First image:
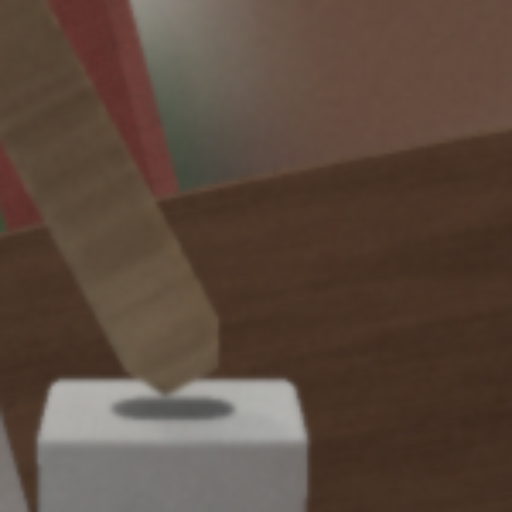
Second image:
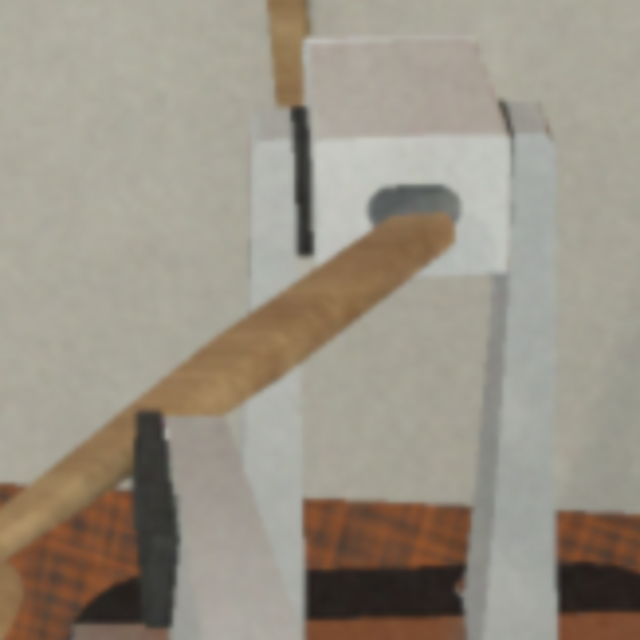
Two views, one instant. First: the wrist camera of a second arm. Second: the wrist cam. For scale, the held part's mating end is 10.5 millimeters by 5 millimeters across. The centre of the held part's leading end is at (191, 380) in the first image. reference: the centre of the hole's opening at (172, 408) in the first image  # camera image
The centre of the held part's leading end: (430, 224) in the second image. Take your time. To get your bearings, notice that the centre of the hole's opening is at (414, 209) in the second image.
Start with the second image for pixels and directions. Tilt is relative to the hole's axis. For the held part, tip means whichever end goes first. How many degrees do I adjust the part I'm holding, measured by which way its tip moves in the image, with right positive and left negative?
-26°
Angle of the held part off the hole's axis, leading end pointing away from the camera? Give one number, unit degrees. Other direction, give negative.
14
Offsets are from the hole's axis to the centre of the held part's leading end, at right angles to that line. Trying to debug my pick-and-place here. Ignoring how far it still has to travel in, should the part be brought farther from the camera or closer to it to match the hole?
Closer
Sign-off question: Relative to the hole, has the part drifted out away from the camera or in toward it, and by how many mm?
Out away from the camera, 1 mm
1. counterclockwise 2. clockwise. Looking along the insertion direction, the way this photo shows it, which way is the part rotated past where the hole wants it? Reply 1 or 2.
1
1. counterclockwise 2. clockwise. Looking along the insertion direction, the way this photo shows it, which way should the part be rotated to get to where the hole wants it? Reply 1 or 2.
2
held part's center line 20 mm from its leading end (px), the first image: (94, 200)
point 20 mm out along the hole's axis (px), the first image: (172, 210)
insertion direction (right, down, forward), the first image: [0.00, 0.92, 0.40]
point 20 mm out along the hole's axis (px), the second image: (428, 281)
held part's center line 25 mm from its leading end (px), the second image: (348, 284)
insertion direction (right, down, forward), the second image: [0.14, -0.57, 0.81]
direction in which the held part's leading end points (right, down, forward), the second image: [0.60, -0.40, 0.69]
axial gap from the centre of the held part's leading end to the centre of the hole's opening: 3 mm
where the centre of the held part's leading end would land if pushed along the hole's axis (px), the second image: (428, 214)
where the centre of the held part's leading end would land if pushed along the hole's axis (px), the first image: (191, 410)
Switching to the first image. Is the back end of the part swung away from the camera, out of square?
Yes
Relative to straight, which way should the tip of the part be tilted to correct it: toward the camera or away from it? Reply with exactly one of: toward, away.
away
